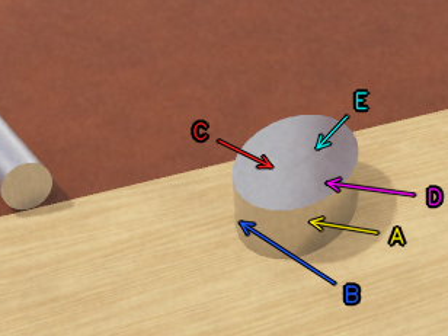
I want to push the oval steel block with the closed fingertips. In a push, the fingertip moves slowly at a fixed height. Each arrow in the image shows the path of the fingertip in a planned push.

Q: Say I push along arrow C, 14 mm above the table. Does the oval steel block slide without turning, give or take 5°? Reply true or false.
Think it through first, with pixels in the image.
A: The push goes from (218, 140) to (271, 166).
In the image, it goes mostly right.
The center of mass is at (297, 182).
The push's line passes through the center of mass.
Pushing right, through the center of mass, slides it with almost no turn.
Answer: true
